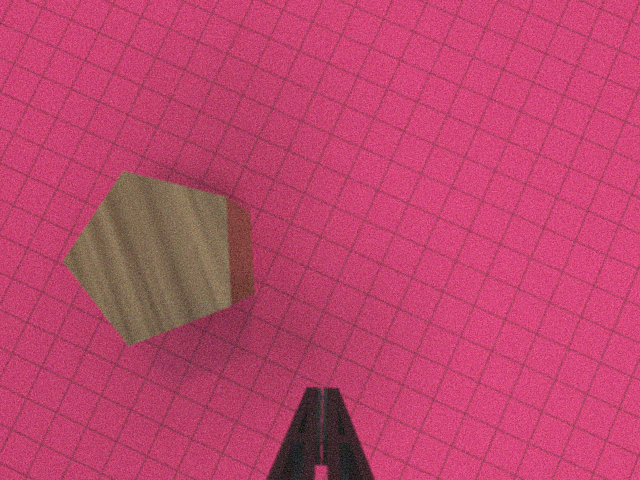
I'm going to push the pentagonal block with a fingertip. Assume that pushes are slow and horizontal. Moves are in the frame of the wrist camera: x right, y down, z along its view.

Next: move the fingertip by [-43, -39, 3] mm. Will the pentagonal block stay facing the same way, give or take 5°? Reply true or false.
true
